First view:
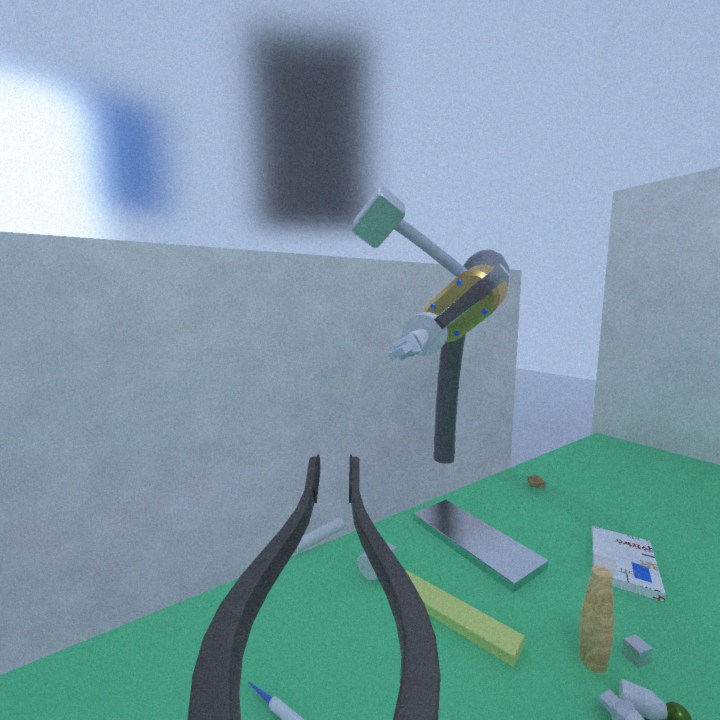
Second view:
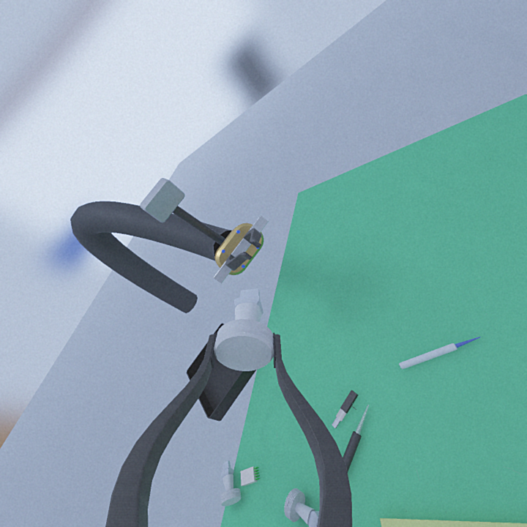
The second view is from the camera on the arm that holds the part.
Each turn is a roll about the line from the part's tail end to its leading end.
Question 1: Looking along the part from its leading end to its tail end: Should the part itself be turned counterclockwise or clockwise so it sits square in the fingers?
Counterclockwise
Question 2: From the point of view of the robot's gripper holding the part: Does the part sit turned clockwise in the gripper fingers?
No
